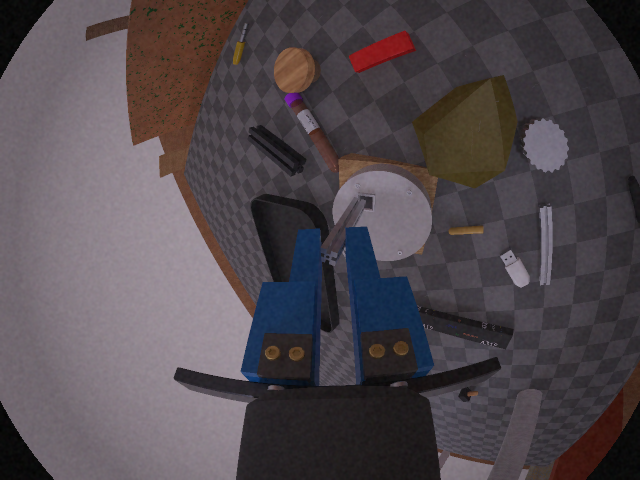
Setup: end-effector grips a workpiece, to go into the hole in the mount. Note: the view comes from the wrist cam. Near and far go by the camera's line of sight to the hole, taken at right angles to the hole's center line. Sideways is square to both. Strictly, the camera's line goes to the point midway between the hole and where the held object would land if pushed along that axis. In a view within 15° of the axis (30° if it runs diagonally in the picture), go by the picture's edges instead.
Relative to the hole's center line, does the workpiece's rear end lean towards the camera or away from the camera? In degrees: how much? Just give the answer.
0 degrees

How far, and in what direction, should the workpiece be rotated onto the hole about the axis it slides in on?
10 degrees counterclockwise

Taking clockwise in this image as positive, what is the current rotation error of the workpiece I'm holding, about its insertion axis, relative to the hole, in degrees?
+10°

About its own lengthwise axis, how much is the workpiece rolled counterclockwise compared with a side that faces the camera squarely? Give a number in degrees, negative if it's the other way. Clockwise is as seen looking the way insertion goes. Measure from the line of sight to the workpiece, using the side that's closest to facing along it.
16

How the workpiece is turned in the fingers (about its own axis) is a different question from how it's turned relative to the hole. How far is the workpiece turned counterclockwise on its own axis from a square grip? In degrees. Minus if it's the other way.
-10

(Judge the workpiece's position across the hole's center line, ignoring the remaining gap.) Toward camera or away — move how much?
1.8 mm toward the camera.

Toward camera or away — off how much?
1.8 mm away from the camera.

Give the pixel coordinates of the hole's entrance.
[365, 202]

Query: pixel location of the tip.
[358, 204]

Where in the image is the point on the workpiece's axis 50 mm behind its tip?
[339, 237]

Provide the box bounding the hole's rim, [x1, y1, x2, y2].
[359, 196, 372, 209]

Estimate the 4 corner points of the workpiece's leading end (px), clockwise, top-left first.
[354, 196], [366, 200], [363, 211], [352, 207]

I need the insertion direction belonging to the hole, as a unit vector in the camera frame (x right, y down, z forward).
[0.39, -0.55, 0.74]

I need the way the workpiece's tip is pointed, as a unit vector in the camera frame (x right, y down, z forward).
[0.39, -0.55, 0.74]

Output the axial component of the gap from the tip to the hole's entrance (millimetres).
4.1 mm

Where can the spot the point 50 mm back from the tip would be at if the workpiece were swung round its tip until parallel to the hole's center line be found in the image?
[339, 237]

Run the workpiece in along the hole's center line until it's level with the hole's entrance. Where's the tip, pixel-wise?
[360, 201]
